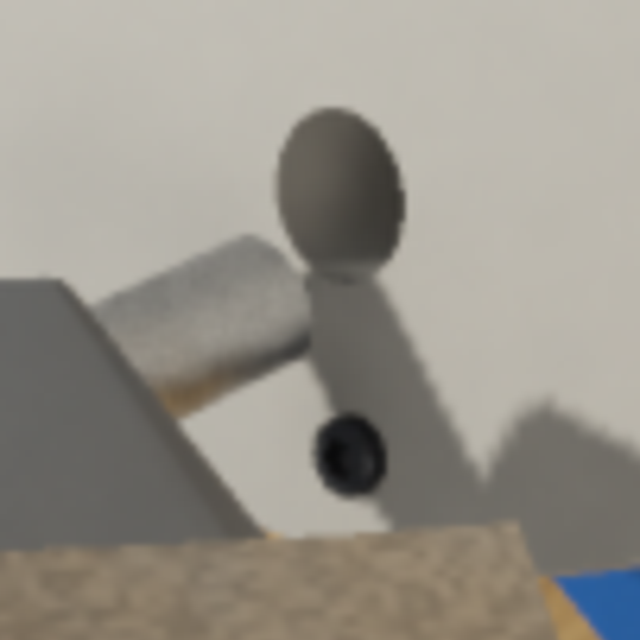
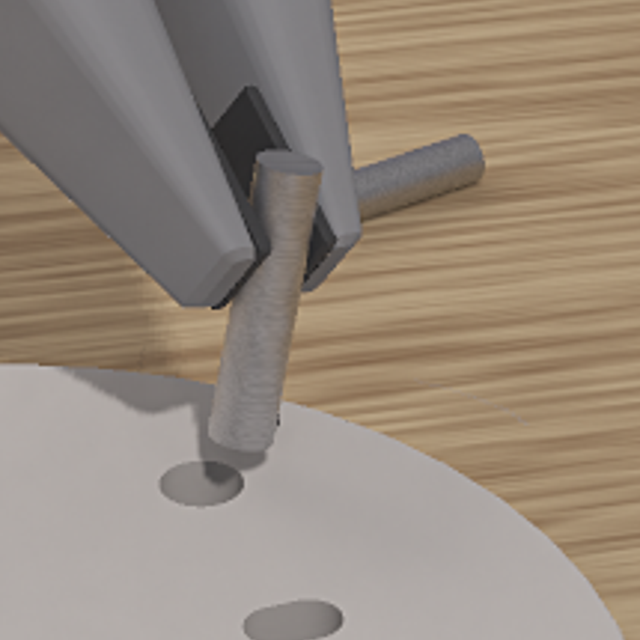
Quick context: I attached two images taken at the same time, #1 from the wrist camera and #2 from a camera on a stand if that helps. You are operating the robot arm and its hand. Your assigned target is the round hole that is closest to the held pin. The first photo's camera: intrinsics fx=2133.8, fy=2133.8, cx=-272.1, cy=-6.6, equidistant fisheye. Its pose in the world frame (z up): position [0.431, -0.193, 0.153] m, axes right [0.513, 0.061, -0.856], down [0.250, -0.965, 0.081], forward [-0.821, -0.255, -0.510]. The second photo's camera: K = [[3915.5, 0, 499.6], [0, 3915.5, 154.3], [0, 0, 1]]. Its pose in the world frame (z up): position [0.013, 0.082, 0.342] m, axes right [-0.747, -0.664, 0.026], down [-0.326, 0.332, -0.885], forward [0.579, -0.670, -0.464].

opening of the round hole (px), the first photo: (338, 196)
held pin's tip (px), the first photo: (264, 300)
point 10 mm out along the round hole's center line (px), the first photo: (232, 218)
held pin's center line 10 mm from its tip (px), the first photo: (149, 356)
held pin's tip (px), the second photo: (240, 436)
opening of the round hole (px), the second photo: (201, 483)
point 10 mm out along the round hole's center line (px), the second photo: (200, 421)
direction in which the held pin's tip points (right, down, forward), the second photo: [-0.18, 0.93, 0.32]
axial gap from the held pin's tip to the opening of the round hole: 4.9 mm
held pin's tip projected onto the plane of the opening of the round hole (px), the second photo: (240, 466)
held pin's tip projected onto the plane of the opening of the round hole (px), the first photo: (315, 287)
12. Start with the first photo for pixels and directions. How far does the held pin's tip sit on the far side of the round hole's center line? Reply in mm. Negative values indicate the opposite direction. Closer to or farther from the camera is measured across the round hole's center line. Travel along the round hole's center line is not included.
4.0
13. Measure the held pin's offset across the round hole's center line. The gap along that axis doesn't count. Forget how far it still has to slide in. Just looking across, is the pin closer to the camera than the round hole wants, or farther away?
farther away
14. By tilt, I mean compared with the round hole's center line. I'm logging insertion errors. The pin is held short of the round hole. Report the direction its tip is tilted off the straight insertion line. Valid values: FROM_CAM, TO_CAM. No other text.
TO_CAM
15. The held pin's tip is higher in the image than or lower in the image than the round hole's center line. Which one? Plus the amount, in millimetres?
lower, 5.6 mm
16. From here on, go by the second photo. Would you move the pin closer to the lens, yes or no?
Yes
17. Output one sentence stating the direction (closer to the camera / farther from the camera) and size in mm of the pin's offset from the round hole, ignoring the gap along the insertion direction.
The pin is 4.3 mm farther from the camera.
